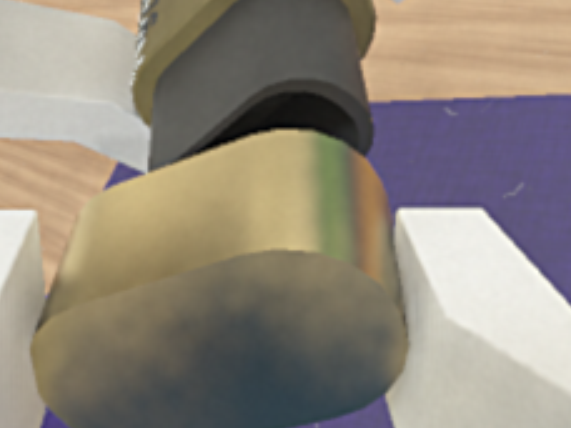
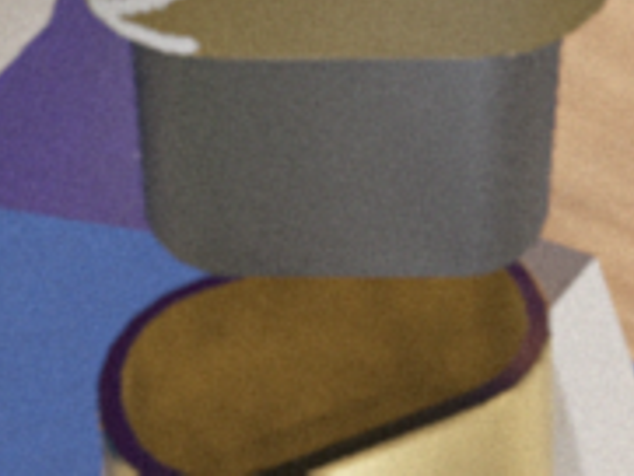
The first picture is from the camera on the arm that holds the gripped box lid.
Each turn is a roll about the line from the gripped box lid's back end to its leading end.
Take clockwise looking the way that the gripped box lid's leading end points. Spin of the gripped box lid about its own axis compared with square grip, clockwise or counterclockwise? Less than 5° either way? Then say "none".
counterclockwise
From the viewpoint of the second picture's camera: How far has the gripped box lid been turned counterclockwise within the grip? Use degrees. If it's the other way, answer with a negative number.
-25
